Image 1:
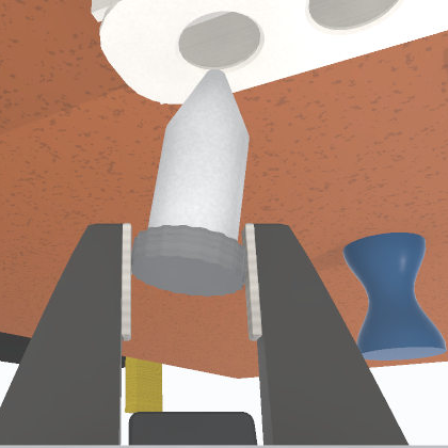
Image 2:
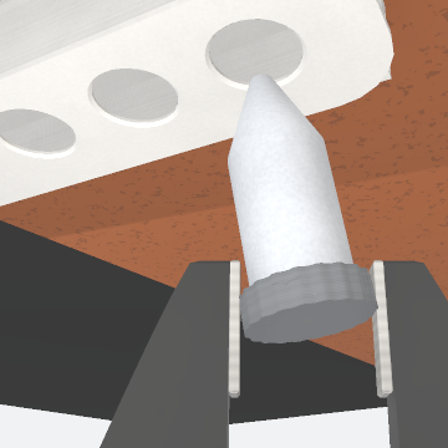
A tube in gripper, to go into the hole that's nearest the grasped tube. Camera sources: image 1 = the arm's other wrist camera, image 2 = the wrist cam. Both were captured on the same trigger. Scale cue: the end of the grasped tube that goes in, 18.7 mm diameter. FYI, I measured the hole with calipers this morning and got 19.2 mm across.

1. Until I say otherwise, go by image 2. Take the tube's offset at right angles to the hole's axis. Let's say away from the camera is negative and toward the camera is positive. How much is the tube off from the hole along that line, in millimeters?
+1.7 mm
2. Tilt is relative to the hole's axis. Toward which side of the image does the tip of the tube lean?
Left
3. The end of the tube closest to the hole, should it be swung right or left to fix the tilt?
It should be swung right.
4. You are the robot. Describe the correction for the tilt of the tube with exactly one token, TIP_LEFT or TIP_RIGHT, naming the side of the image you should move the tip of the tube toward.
TIP_RIGHT
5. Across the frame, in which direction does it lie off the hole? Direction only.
right
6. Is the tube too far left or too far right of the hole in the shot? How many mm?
Right, 1.0 mm
